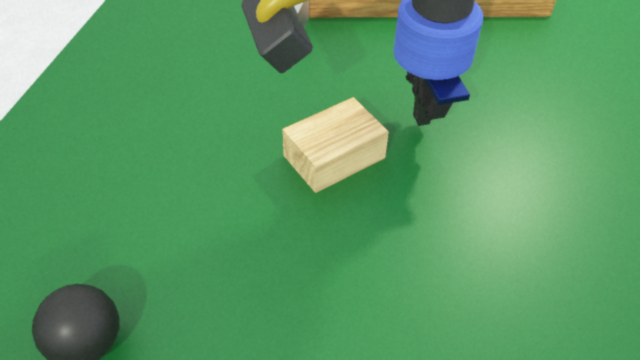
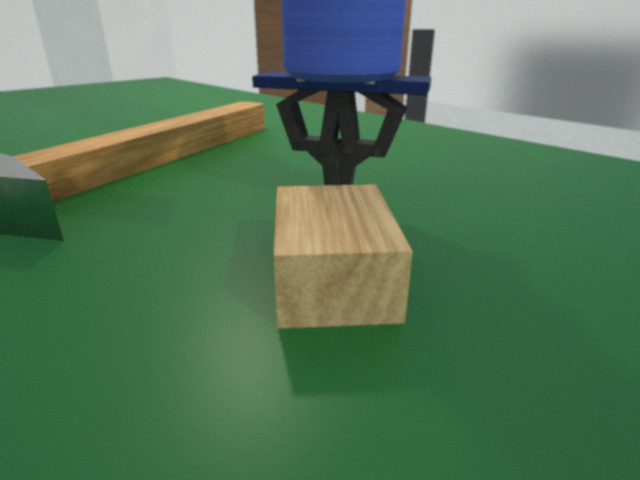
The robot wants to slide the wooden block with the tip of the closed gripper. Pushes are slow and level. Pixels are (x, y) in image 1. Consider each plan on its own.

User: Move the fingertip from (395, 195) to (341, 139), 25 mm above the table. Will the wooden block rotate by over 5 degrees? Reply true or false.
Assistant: false

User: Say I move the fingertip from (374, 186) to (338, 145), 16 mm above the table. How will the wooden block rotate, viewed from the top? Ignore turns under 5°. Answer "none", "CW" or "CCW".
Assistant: none
